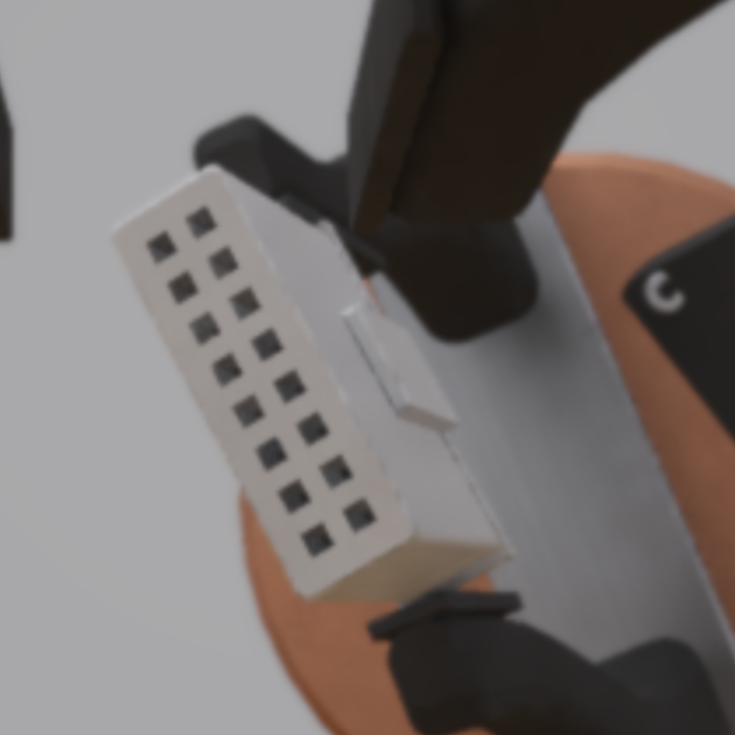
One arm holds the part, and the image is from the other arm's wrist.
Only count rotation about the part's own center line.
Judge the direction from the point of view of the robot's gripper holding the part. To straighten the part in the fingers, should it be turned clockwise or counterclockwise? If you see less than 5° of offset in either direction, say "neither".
Counterclockwise

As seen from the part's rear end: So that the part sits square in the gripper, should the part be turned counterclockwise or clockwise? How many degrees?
Counterclockwise, 7°

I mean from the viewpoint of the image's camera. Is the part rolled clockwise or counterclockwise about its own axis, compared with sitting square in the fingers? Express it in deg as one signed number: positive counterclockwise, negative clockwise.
7
